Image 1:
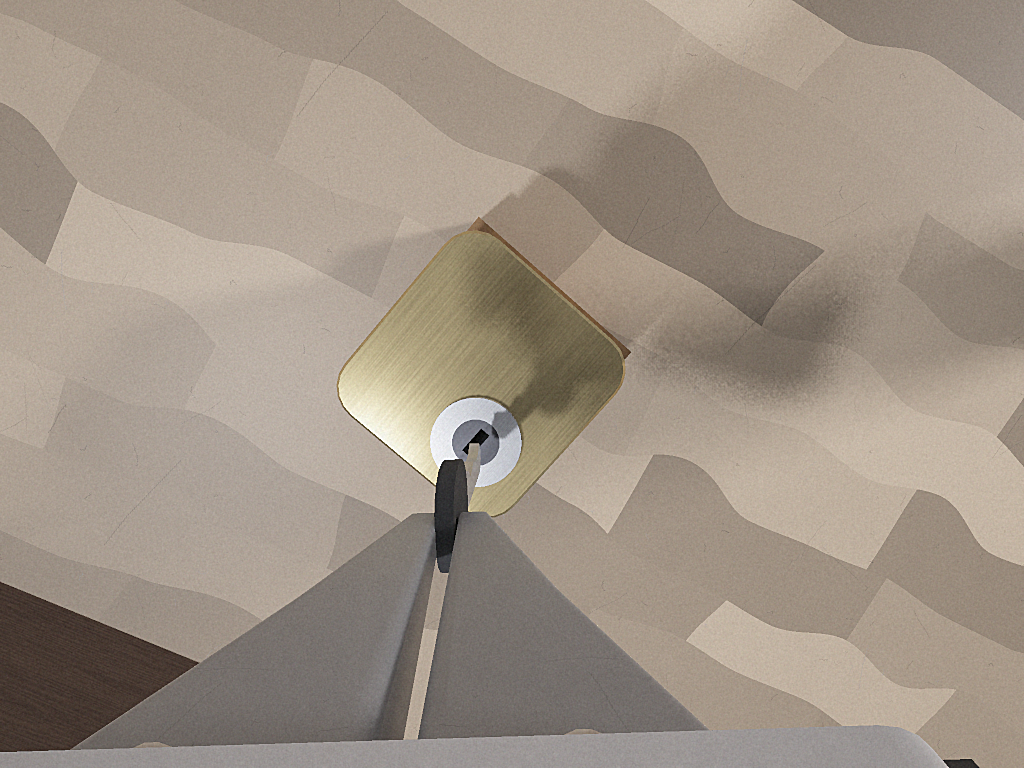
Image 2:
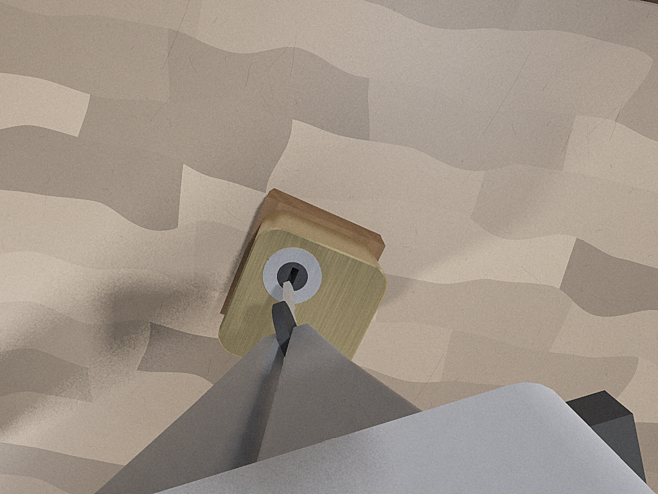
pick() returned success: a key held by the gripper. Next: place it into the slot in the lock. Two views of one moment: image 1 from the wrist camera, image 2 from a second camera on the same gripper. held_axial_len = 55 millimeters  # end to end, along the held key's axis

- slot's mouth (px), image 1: [475, 442]
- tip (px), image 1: [475, 454]
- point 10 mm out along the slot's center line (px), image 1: [473, 451]
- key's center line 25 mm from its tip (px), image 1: [464, 484]
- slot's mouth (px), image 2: [292, 276]
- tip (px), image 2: [289, 287]
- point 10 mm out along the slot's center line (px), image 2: [292, 284]
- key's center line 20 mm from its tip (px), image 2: [289, 306]
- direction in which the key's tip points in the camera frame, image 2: [-0.09, -0.25, 0.96]
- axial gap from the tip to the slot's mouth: 12.7 mm
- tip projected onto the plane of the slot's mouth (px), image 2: [290, 277]
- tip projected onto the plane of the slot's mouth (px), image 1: [479, 443]

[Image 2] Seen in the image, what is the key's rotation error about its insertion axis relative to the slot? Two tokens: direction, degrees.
anticlockwise 42

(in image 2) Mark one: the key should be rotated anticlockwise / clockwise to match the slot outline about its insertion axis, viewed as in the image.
clockwise

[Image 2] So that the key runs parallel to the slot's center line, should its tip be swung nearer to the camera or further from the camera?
nearer

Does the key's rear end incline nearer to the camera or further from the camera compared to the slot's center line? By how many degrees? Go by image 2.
2 degrees nearer

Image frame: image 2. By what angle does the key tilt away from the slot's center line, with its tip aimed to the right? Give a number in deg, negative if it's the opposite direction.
-1

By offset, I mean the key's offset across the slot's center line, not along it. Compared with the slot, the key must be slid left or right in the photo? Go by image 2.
Right

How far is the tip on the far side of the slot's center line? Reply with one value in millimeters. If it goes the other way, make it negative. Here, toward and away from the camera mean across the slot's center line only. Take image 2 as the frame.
0.2
